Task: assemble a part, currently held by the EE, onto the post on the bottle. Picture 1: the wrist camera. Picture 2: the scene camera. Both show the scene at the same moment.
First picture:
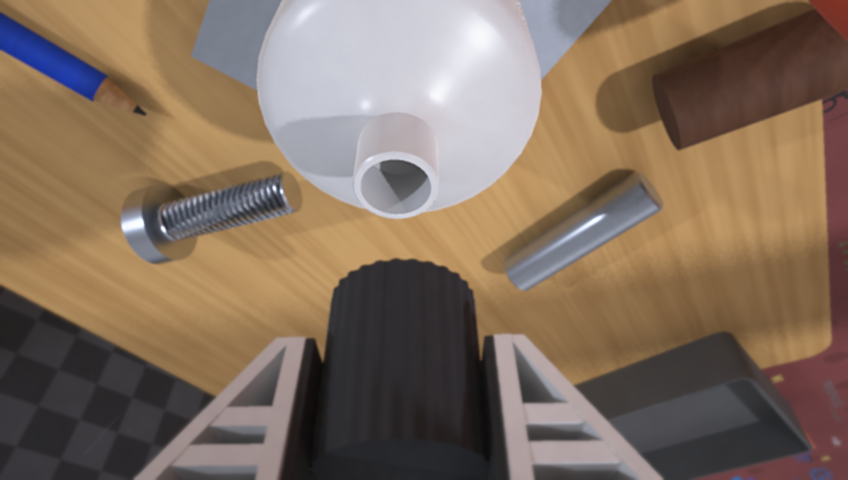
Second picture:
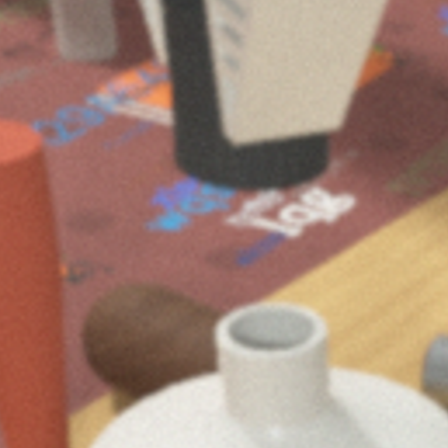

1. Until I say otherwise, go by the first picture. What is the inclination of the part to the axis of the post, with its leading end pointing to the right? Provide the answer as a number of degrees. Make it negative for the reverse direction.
-1
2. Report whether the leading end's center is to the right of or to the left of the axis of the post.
right
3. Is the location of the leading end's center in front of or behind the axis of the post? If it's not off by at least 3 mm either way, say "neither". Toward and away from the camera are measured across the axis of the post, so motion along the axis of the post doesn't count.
neither
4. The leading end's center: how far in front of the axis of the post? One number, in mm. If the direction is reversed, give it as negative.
0
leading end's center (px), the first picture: (403, 303)
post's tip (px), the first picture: (395, 188)
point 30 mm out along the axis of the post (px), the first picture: (388, 323)
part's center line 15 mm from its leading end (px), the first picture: (401, 400)
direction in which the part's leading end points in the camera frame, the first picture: [-0.01, -0.75, 0.66]
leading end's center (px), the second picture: (252, 161)
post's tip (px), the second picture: (272, 329)
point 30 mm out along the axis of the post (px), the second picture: (258, 145)
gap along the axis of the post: 27 mm
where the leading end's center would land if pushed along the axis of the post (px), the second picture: (265, 323)
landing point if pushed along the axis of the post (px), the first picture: (406, 186)
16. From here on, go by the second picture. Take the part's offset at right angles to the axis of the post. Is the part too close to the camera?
No.
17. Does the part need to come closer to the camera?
Yes.
